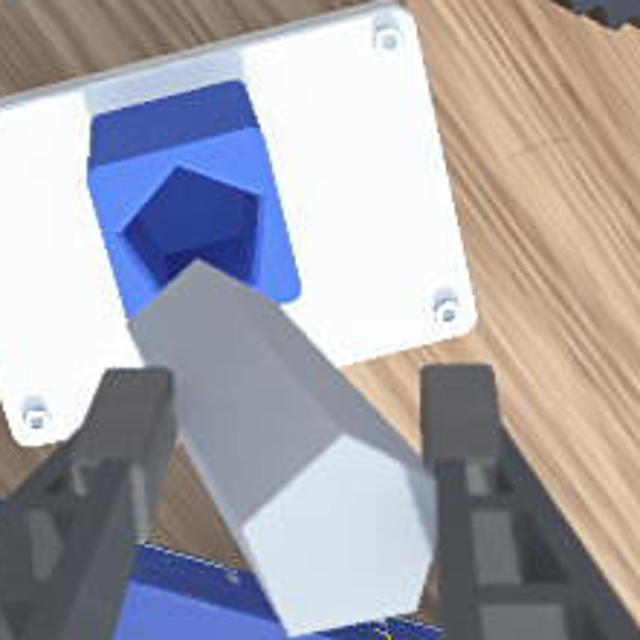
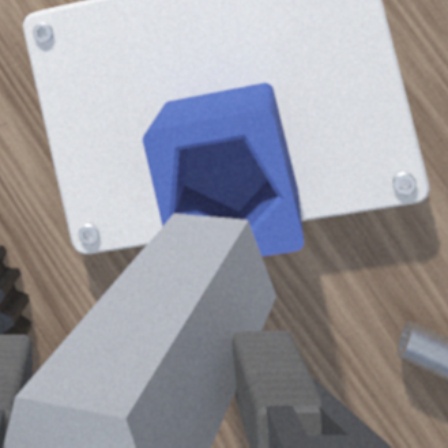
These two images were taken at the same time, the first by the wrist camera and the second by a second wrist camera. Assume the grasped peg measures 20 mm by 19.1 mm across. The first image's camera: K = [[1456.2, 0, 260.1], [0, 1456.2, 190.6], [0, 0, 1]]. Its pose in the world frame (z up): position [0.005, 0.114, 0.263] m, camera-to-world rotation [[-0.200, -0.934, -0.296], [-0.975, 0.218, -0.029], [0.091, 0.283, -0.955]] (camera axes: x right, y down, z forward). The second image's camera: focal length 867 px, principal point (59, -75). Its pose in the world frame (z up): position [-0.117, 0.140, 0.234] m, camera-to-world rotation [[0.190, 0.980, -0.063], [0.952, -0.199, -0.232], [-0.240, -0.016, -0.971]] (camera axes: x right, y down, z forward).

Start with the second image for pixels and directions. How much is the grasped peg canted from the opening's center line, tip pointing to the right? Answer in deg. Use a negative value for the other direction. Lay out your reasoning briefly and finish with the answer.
Tip at (213, 268)
30 mm back along its center line: (157, 357)
If it were straight, that would be at (197, 353)
The difference has a component of 39.4 px to the left
At about 7.86 px/mm, that's 39.4 / 7.86 = 5.0 mm
Its back end leans asin(5.0 / 30) = 10° that way, so its tip points to the right
Final answer: 10
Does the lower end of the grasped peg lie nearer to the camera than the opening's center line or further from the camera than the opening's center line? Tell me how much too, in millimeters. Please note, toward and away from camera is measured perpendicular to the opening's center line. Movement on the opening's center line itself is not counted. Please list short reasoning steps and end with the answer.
The second image: tip at (213, 268), opening at (221, 189)
The first image: tip at (203, 336), opening at (196, 236)
Let g be the gap along the axis, d the offset away from the second image's camera, and s the offset to the right in the second image
s ≈ 1.4 mm
In the second image it looks 12.5 mm out along the axis: 0.28 g + 0.96 d - 0.01 s = 12.5
In the first image it looks 12.8 mm out along the axis: 0.32 g - 0.9 d - 0.3 s = 12.8
Solving: g = 42.8 mm, d = 0.5 mm
Final answer: 0.5 mm further
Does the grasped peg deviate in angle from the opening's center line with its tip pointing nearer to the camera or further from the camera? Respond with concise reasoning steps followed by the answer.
Tip at (213, 268)
30 mm back along its center line: (157, 357)
If it were straight, that would be at (197, 353)
The difference has a component of 18.0 px further from the camera
At about 7.51 px/mm, that's 18.0 / 7.51 = 2.4 mm
Its back end leans asin(2.4 / 30) = 5° that way, so its tip points nearer to the camera
Final answer: Nearer
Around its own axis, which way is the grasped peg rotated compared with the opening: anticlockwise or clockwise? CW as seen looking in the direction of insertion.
Clockwise
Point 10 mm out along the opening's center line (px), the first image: (199, 257)
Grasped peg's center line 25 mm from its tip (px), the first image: (254, 408)
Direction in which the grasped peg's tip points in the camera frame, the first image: [-0.27, -0.23, 0.94]
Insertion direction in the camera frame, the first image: [-0.09, -0.28, 0.95]
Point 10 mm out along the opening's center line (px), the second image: (218, 203)
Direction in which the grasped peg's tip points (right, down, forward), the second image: [0.41, -0.03, 0.91]
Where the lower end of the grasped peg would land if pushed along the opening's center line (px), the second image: (227, 193)
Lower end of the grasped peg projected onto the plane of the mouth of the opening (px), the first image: (188, 232)
